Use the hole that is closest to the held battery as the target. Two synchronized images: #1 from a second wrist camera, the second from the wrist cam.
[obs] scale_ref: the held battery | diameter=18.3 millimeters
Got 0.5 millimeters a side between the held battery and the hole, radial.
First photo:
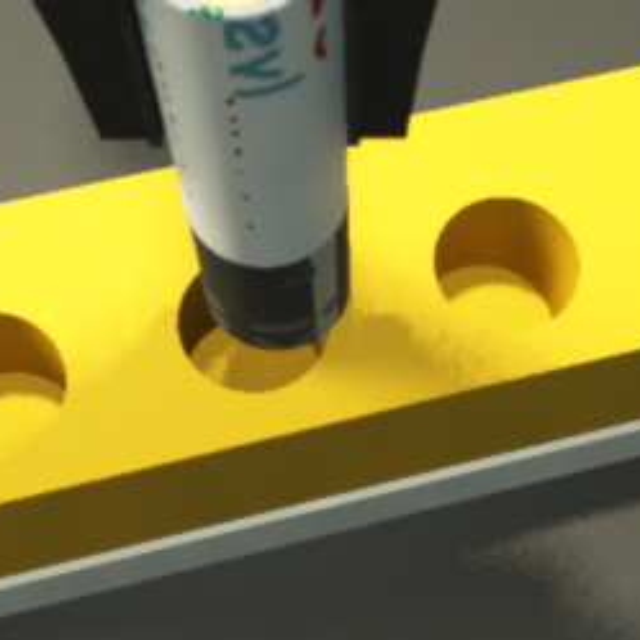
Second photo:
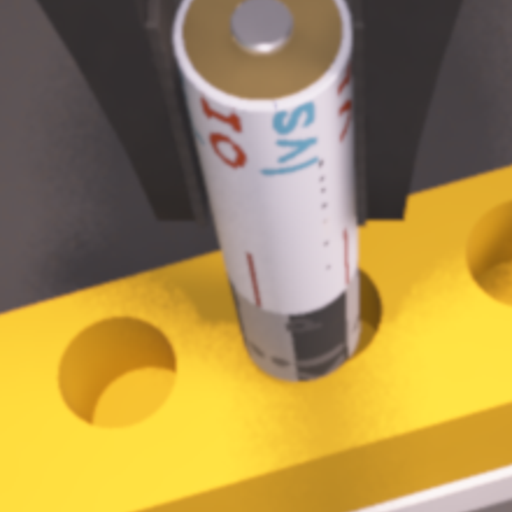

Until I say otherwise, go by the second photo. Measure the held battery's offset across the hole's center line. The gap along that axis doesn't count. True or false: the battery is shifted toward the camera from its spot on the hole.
True
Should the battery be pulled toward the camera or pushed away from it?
pushed
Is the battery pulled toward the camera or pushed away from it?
pulled
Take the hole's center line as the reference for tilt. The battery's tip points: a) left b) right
a
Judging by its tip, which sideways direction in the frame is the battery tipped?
Left
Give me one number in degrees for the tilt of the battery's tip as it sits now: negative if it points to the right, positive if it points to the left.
+4°
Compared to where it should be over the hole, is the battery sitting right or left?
left
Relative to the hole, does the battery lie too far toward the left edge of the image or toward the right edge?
It lies too far toward the left edge.
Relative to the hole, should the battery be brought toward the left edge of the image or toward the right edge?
It should be brought toward the right edge.
